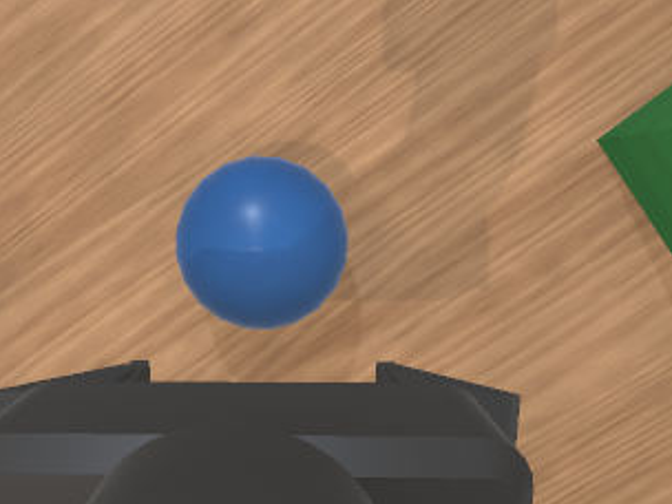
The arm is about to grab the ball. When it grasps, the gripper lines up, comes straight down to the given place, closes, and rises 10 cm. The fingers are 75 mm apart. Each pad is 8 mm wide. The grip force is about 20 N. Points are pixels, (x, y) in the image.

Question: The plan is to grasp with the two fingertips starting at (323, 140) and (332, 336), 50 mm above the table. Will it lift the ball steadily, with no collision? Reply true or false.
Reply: false
